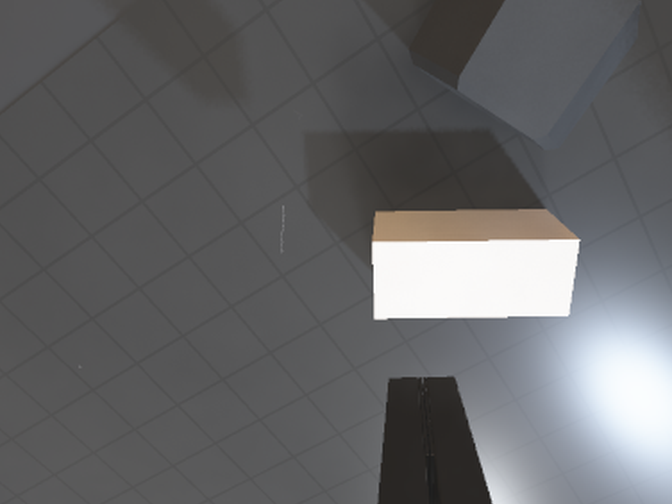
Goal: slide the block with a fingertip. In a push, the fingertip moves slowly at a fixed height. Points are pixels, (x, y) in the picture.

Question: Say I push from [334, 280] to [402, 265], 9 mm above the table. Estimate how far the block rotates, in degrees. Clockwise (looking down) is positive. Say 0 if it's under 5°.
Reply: 0
